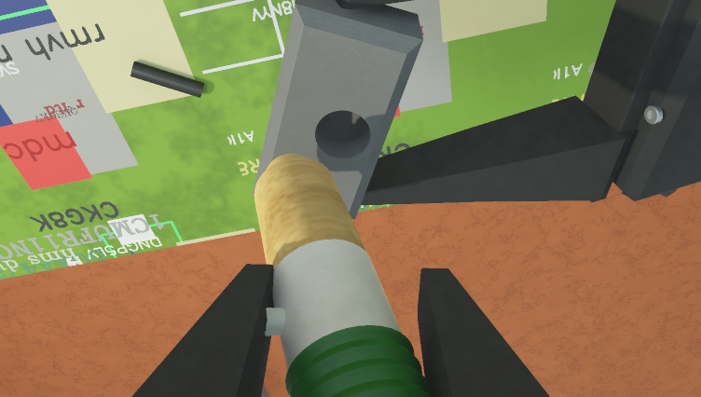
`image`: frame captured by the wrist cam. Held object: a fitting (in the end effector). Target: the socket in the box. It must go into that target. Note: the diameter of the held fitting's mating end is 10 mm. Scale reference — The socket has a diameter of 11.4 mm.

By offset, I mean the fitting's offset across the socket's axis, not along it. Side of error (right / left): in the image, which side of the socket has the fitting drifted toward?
Left

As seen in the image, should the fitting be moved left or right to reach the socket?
Right

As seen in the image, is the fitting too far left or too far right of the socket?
Too far left

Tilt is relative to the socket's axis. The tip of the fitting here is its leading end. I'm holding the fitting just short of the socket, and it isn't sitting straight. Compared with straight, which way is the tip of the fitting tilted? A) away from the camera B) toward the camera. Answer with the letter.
A

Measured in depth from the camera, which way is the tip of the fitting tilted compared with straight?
Away from the camera

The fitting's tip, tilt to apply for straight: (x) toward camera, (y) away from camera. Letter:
x

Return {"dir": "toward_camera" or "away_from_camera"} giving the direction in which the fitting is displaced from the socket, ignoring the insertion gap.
{"dir": "away_from_camera"}

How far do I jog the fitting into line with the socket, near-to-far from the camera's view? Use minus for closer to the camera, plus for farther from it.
-6 mm

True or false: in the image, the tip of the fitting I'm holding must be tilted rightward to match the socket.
True

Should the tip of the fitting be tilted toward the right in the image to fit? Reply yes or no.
yes

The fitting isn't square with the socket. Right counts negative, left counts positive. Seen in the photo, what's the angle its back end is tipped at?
-15°
